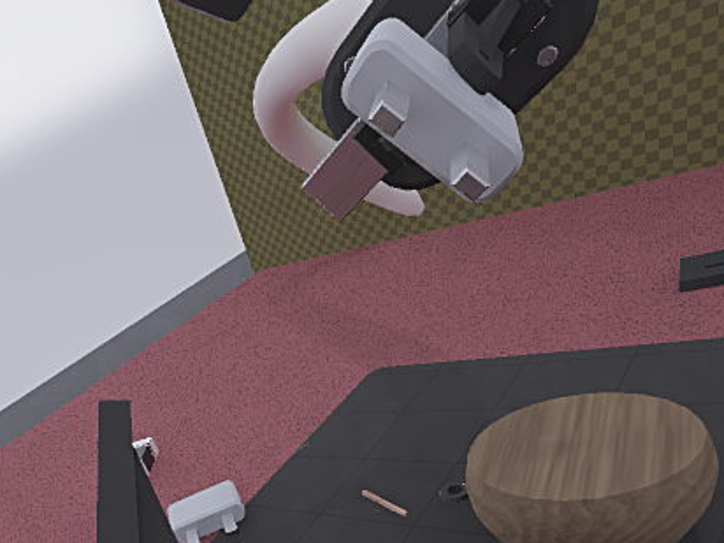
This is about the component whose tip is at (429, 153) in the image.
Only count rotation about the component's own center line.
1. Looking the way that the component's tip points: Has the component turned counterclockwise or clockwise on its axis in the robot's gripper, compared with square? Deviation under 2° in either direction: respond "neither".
Clockwise
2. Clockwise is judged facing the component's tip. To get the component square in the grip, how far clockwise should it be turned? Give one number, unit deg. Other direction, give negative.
5.2
